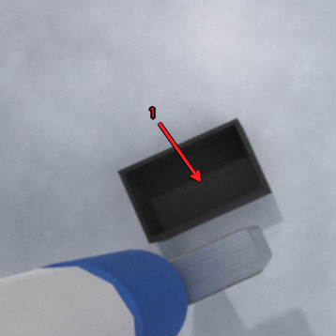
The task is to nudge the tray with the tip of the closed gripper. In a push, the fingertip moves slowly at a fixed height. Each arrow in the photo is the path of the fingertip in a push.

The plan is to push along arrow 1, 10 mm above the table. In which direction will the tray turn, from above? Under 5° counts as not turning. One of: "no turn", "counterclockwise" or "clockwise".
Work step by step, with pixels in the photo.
The push goes from (159, 123) to (199, 179).
In the photo, it goes mostly down.
The center of mass is at (200, 182).
The push's line passes through the center of mass.
Pushing down, through the center of mass, slides it with almost no turn.
Answer: no turn
